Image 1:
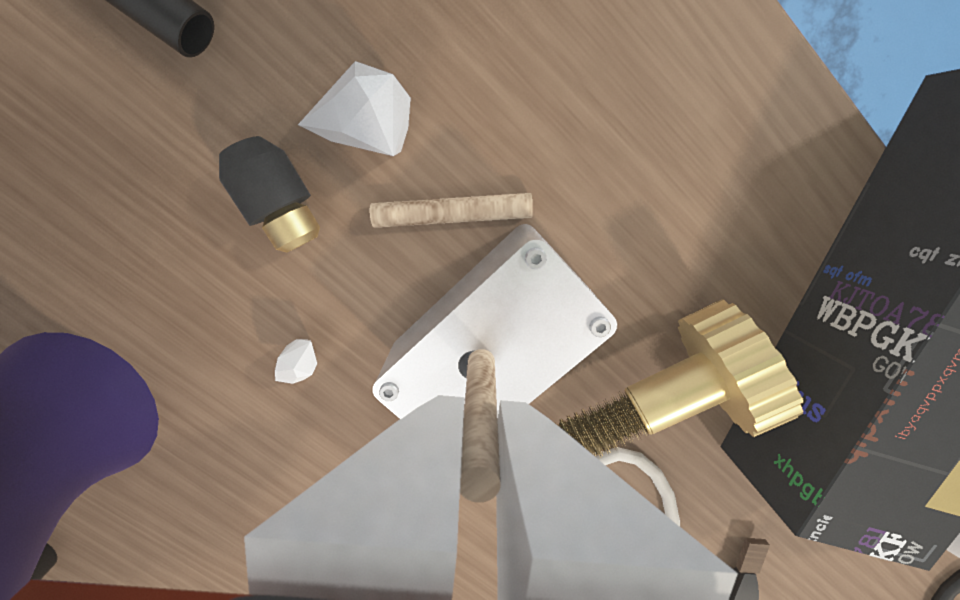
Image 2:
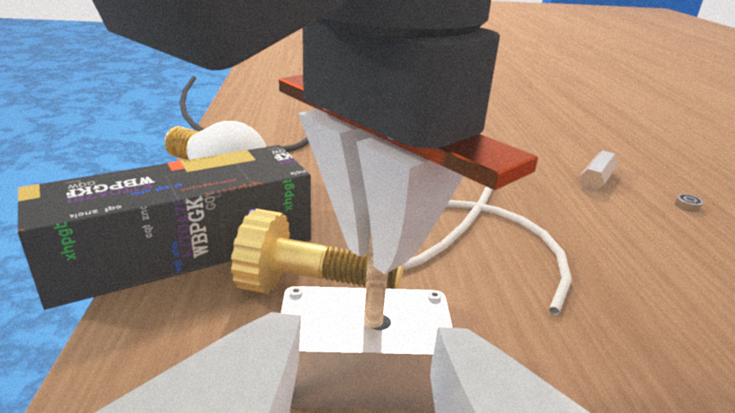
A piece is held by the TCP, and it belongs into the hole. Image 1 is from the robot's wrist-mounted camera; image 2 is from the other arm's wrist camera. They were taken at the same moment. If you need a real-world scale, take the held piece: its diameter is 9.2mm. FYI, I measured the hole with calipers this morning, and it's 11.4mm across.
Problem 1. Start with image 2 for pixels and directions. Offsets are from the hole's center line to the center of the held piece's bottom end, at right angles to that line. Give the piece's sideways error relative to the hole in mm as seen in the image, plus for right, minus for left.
-3.0 mm
